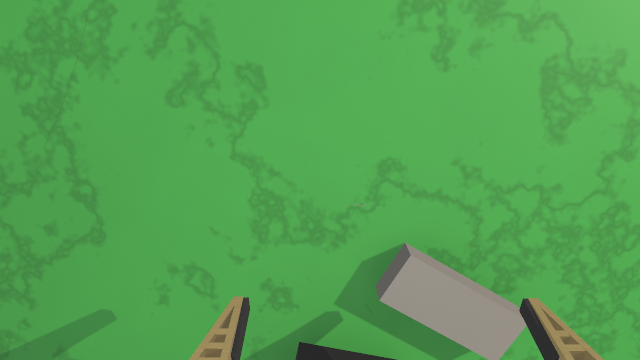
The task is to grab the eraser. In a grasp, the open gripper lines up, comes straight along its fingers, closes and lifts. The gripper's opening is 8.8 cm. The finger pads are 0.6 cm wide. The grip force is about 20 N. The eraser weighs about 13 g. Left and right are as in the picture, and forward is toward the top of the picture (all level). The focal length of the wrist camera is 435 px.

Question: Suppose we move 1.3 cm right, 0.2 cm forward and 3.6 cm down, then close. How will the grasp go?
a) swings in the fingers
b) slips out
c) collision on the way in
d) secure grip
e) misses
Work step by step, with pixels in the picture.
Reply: Open fingertips: [297, 250] and [515, 251]
Their height above the table: 0.6 cm
Way in: clear.
The fingers overlap it by 0.8 cm from their tips.
They meet a corner or a slope.
That's too steep for friction to hold.
Answer: b
